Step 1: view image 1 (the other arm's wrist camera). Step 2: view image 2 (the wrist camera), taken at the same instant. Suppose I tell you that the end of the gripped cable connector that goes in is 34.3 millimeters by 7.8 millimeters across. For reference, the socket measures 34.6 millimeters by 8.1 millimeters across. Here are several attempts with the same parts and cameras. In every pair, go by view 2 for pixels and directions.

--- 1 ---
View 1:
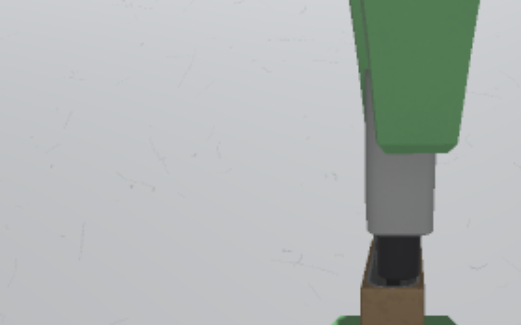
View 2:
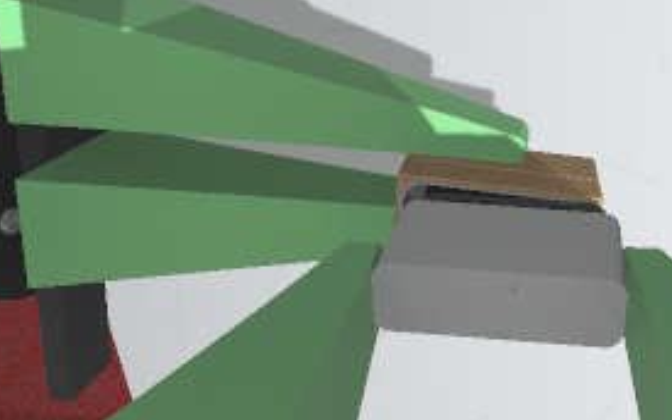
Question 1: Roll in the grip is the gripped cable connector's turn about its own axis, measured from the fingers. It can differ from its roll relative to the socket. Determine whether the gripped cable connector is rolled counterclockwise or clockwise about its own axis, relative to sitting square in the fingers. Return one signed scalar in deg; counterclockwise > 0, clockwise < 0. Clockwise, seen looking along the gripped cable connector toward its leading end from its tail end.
-2
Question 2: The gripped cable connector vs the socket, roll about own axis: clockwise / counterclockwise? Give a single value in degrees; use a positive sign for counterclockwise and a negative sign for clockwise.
4
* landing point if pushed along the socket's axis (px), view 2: (513, 215)
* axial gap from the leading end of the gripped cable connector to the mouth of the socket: 1 mm

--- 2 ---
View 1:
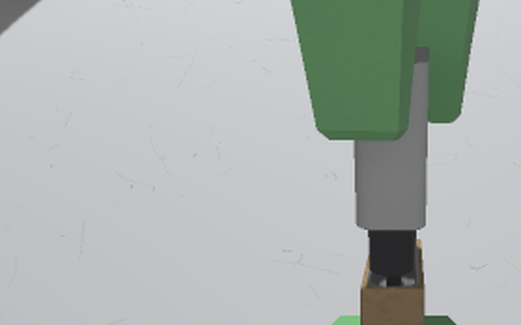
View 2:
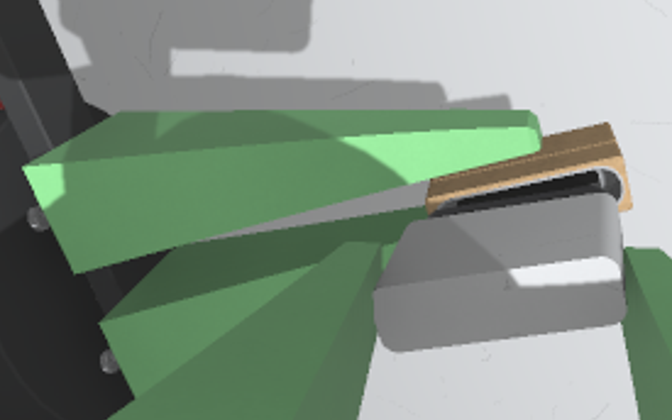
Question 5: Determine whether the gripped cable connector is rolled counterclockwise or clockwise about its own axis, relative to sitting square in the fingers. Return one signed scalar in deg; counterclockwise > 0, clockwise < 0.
13
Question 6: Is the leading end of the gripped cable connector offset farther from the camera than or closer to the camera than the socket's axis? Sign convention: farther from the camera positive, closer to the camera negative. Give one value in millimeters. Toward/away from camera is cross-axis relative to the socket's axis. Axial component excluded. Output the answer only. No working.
1
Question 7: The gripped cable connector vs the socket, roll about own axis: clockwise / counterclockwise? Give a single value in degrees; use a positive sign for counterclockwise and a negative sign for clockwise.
-2
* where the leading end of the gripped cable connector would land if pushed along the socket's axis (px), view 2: (517, 208)
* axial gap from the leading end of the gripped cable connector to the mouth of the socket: 4 mm

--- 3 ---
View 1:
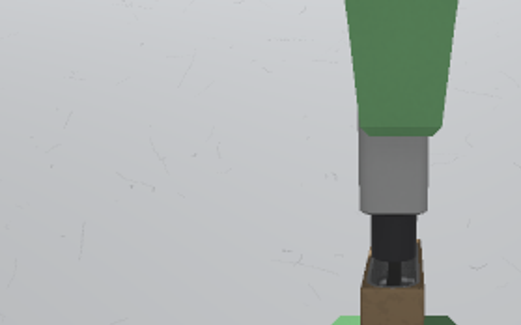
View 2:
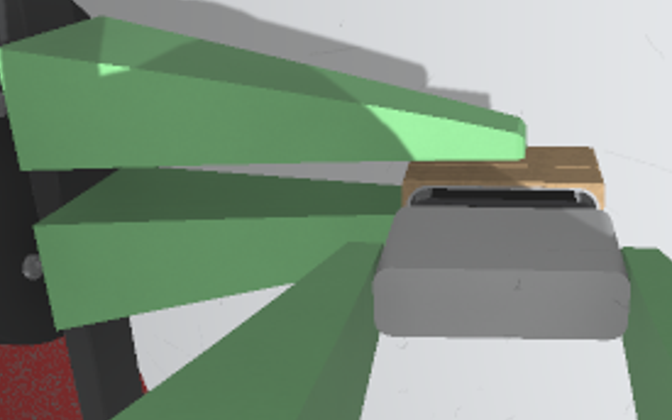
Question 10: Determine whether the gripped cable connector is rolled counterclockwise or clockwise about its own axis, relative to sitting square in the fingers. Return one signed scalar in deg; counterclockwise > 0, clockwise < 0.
0
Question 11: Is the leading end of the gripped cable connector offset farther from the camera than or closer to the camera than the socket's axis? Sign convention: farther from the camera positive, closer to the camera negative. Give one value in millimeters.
0
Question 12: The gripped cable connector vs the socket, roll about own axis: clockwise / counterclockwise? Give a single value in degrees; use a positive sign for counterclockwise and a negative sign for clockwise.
0
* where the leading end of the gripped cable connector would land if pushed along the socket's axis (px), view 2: (503, 210)
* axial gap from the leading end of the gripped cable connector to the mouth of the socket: 4 mm

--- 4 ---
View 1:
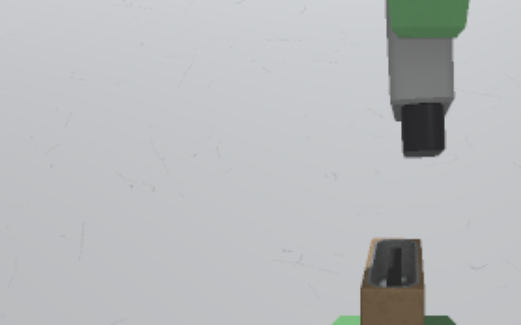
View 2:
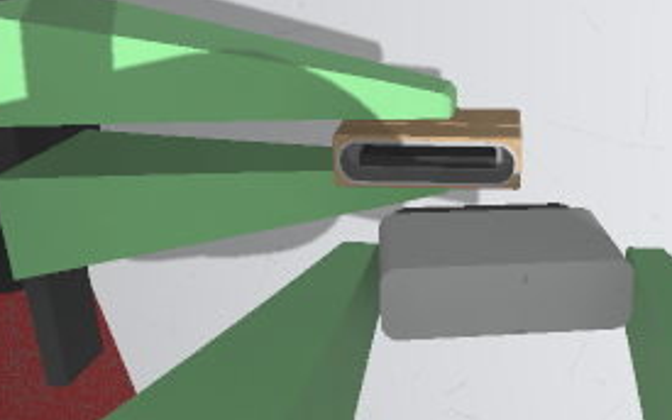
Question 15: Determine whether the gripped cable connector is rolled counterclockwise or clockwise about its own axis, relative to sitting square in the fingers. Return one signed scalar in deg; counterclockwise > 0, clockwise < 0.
0
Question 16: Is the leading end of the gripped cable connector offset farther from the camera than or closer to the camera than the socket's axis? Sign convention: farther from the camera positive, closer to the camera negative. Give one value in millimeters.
3
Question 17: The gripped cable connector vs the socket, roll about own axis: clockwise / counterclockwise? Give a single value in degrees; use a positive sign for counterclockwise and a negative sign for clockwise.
0
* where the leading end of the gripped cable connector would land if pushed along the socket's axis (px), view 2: (485, 189)
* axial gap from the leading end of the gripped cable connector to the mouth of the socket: 19 mm

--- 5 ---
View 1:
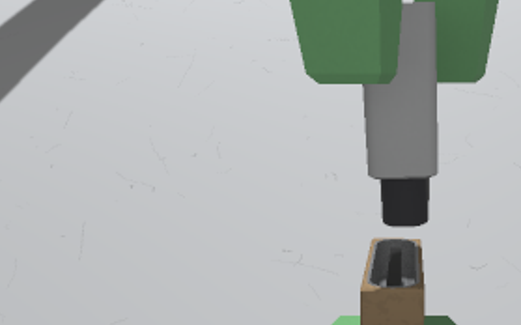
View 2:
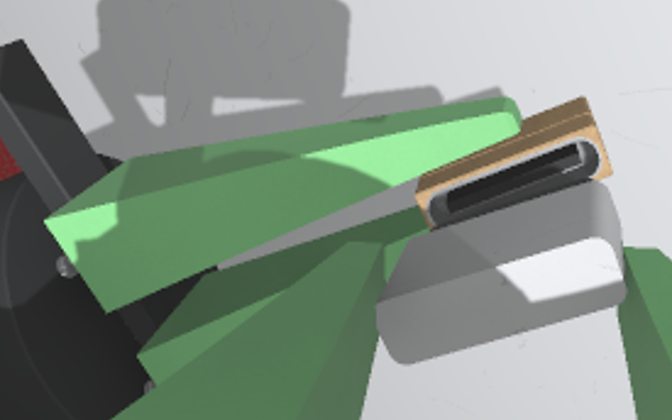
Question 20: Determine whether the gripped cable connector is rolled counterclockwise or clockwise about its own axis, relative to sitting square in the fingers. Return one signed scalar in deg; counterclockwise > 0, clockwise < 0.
21
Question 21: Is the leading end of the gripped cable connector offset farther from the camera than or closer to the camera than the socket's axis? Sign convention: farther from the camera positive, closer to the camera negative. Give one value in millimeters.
3
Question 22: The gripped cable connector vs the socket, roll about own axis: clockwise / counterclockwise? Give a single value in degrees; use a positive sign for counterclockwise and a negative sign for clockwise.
-2
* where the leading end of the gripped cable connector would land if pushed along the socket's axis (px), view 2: (515, 197)
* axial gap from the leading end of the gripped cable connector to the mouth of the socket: 12 mm

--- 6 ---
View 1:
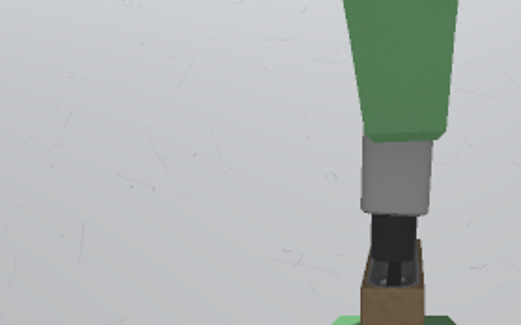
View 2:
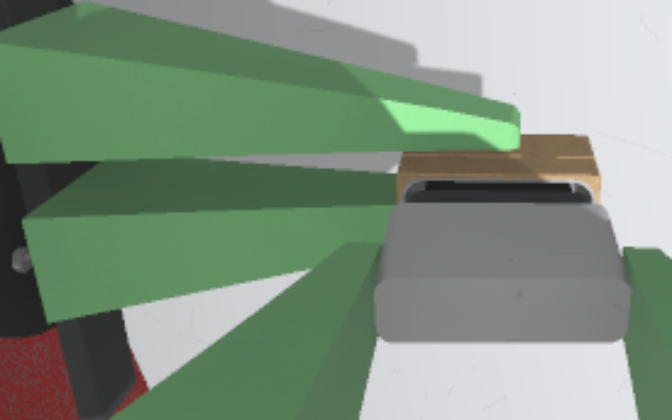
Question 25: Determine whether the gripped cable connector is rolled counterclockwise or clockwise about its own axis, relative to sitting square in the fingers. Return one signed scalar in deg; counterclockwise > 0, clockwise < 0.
0
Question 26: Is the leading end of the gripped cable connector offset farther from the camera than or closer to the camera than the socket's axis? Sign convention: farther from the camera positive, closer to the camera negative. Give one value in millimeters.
0
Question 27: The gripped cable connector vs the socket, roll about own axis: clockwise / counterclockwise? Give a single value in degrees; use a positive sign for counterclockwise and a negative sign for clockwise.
0
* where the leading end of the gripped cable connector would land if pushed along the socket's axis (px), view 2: (498, 201)
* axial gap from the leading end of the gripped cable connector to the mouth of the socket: 4 mm
